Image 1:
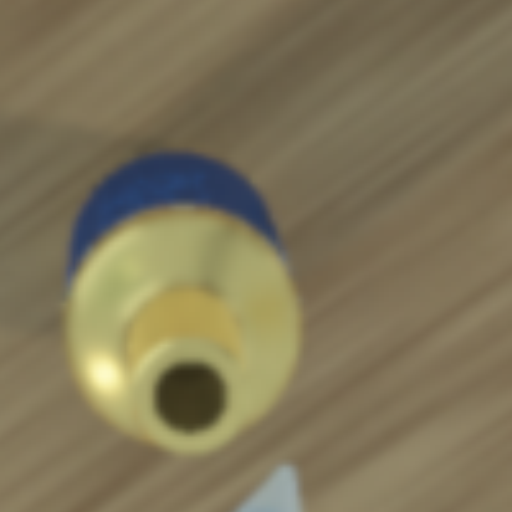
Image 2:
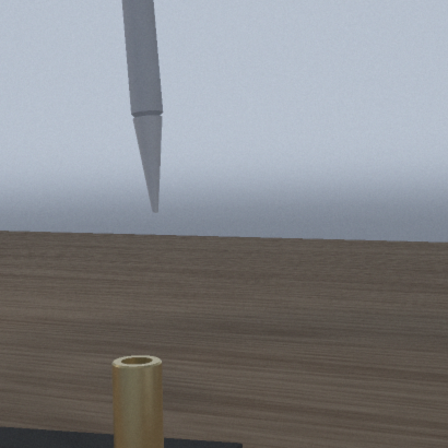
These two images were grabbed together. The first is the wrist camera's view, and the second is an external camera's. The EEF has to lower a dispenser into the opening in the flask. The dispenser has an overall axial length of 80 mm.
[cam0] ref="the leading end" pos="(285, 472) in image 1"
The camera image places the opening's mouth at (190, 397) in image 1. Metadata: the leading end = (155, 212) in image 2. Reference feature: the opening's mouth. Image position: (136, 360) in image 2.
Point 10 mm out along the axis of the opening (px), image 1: (193, 425)
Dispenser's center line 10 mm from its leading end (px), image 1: (275, 508)
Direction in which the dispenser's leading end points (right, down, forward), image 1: [0.14, -0.37, 0.92]
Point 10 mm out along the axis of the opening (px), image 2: (135, 315)
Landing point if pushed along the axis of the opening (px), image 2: (158, 365)
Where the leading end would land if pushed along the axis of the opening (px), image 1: (262, 373)
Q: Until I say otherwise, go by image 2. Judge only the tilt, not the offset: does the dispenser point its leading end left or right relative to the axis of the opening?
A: Right
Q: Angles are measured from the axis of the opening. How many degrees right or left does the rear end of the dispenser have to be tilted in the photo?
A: 3.4° right.
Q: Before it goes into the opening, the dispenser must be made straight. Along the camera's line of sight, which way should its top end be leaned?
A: Toward the camera
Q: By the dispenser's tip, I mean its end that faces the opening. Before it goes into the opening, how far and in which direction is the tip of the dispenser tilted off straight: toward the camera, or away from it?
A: 7.7° toward the camera
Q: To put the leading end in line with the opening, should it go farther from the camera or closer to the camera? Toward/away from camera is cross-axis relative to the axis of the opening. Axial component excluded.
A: Farther
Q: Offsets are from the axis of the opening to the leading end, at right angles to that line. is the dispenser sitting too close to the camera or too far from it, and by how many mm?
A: too close to the camera, 5 mm
